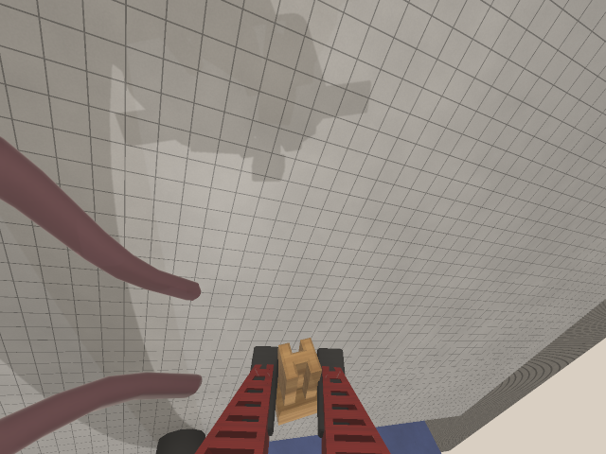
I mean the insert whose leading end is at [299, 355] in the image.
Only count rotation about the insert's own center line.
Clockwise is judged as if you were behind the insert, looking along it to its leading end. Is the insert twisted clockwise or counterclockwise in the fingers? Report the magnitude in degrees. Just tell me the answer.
clockwise, 18 degrees
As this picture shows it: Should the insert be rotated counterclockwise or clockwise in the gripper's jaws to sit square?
clockwise
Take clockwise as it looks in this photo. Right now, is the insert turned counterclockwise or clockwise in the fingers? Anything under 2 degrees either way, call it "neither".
counterclockwise
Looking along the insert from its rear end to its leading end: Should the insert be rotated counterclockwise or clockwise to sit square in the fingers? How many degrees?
counterclockwise, 18 degrees
